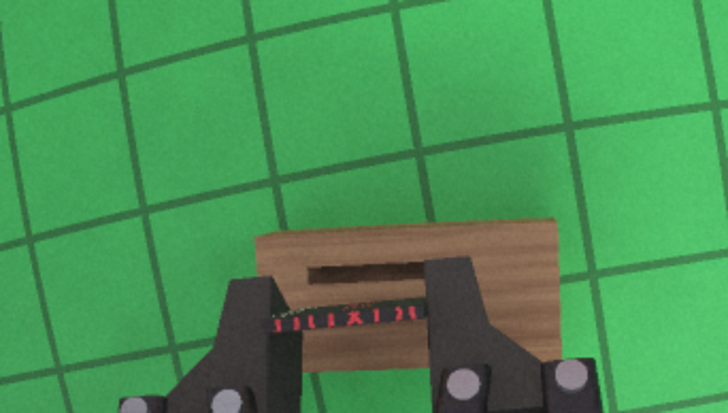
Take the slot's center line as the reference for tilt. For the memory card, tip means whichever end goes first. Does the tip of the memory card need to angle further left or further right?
Further right
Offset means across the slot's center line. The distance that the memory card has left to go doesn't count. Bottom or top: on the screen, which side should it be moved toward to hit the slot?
top
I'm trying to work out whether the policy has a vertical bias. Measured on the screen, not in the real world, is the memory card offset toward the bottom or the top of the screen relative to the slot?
Bottom
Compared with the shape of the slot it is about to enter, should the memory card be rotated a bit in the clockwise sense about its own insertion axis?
Yes
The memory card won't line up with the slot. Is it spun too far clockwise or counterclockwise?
It's spun 3° too far counterclockwise.
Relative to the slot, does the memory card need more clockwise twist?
Yes.
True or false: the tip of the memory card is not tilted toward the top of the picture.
True
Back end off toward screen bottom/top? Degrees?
Toward screen top, 6°
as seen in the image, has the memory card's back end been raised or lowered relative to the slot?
it's been raised.
